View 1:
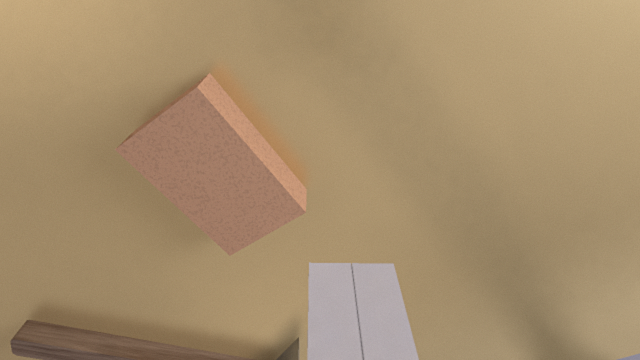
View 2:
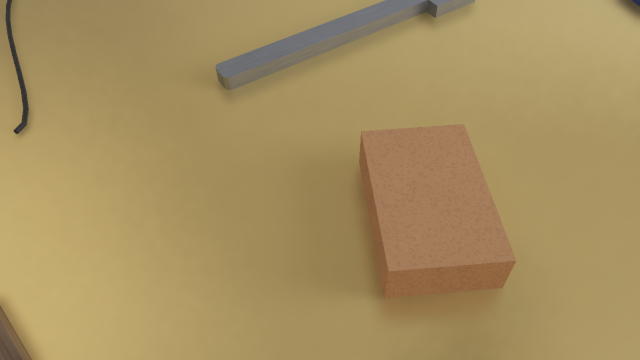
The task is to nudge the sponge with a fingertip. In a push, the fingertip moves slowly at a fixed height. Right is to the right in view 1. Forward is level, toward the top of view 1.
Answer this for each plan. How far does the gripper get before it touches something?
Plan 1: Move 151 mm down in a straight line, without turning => About 147 mm
